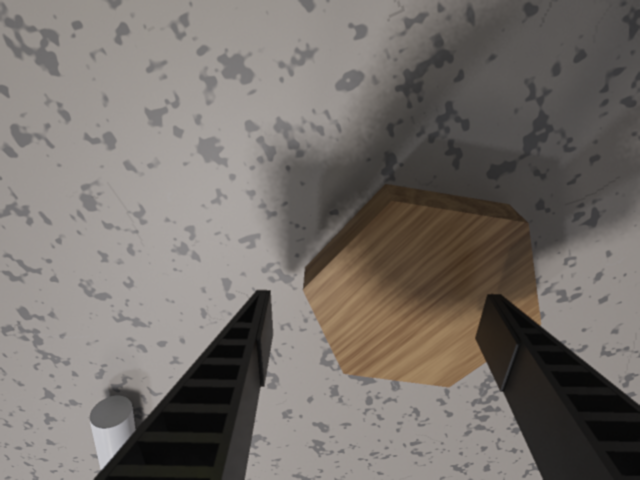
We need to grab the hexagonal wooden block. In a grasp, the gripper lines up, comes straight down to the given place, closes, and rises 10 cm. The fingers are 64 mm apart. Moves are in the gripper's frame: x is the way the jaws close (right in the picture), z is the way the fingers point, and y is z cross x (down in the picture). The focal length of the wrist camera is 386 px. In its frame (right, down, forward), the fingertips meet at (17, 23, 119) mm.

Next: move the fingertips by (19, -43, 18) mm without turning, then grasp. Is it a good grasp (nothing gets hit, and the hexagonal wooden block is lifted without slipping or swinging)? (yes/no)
no
